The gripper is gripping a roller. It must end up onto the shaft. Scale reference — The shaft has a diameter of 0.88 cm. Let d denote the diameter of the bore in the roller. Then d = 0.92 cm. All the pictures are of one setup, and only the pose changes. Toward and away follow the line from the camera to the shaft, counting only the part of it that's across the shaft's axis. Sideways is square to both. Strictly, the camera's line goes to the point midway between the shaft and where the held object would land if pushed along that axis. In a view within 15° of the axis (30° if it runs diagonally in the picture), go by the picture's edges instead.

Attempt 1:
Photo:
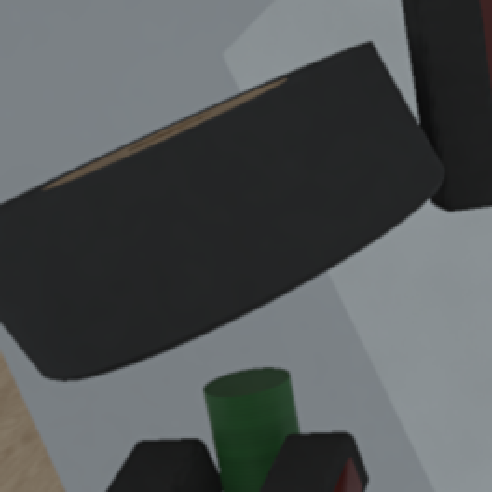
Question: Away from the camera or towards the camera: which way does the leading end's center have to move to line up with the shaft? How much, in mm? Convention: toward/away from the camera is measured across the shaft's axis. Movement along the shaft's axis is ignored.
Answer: 2.3 mm towards
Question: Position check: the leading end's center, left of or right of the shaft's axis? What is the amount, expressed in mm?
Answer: 3.3 mm right

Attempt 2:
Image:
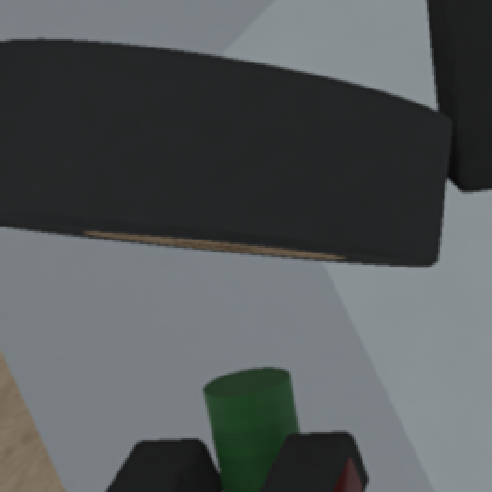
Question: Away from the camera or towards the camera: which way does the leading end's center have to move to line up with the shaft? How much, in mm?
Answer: 3.0 mm towards
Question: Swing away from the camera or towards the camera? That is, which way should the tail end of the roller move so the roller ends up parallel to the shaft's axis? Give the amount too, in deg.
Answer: 14 degrees towards
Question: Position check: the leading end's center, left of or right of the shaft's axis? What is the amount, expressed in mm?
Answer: 0.1 mm left

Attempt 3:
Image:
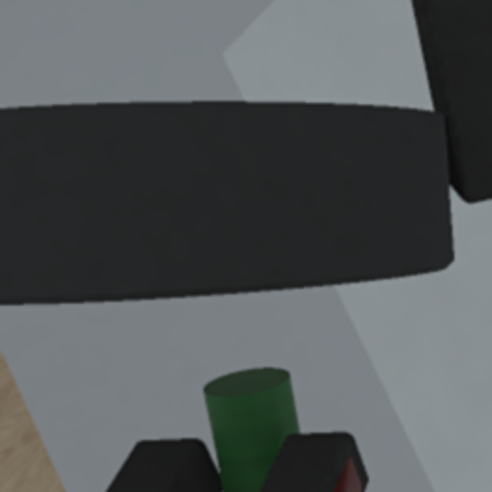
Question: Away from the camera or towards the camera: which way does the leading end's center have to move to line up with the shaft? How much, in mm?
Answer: 4.4 mm away
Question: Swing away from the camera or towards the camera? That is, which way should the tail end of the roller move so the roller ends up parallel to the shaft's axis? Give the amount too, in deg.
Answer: 11 degrees towards
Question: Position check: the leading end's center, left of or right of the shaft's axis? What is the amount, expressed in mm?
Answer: 0.0 mm

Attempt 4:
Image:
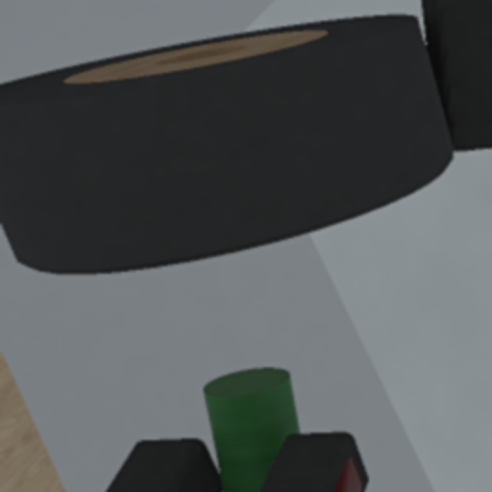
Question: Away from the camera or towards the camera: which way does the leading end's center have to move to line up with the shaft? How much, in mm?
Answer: 6.8 mm towards
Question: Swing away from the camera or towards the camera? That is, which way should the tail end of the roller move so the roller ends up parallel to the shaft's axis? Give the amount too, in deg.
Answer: 1 degree away
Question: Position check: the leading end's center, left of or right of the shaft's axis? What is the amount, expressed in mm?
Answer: 3.7 mm right

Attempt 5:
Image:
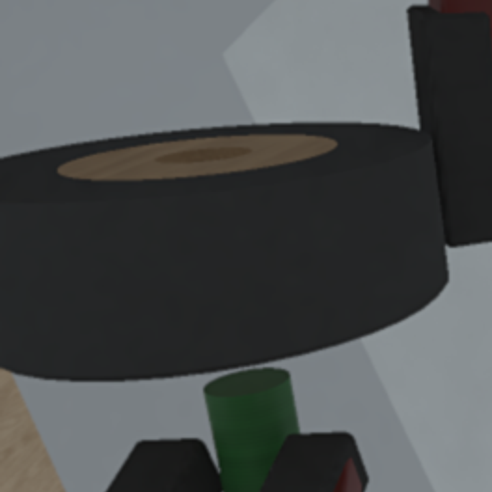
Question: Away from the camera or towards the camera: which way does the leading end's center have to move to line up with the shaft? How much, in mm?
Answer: 0.0 mm
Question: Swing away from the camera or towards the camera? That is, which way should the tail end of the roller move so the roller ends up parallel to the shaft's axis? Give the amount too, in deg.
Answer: 0 degrees
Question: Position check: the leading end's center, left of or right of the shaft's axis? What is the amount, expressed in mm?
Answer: 0.0 mm

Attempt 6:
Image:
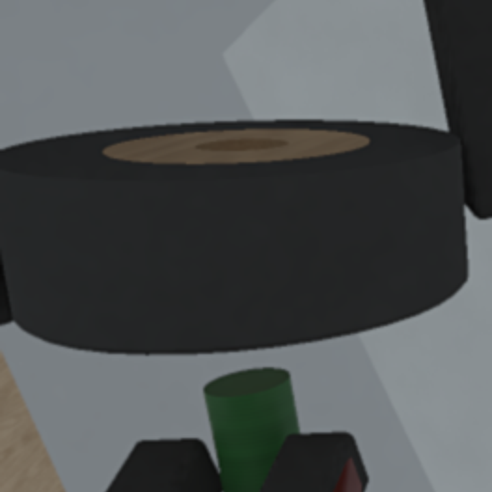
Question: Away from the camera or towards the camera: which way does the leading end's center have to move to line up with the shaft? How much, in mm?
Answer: 3.6 mm towards
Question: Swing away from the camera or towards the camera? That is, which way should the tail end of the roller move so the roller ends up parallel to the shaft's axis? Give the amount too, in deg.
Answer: 0 degrees
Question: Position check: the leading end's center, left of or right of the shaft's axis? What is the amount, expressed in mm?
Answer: 2.9 mm right
